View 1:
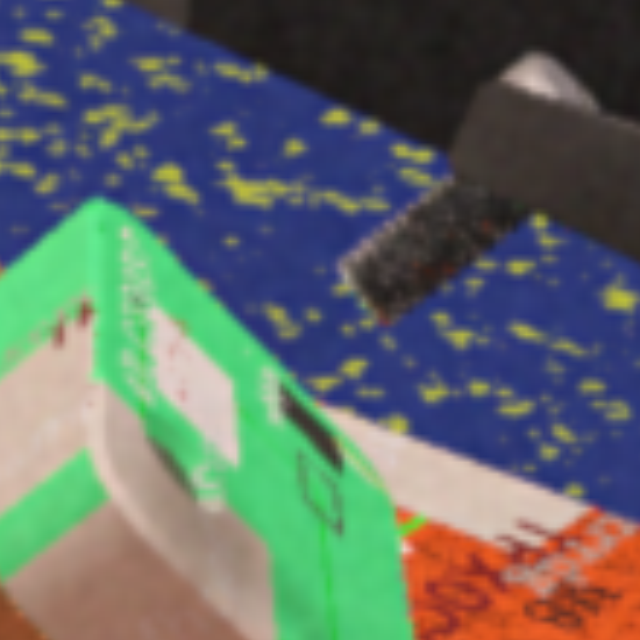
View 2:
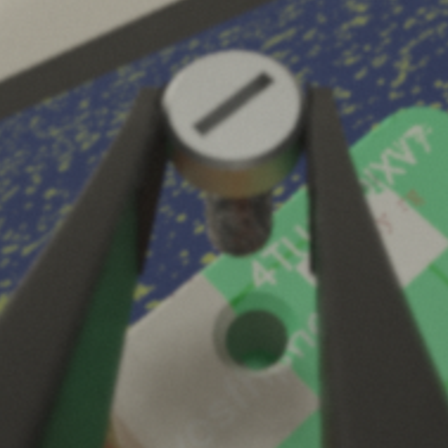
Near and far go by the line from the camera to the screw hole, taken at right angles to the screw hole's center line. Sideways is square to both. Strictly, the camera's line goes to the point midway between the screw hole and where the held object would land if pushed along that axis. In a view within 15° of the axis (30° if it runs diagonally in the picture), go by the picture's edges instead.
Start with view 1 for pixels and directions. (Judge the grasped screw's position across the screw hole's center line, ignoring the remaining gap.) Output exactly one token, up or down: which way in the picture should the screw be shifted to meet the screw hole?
down
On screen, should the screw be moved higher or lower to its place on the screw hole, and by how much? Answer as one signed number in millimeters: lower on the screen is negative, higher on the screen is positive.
-2.1 mm
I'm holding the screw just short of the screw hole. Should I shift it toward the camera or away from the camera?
I should shift it away from the camera.
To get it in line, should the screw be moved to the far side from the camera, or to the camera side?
To the far side from the camera, 1.3 mm.
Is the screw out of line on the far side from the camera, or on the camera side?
On the camera side, 1.3 mm.
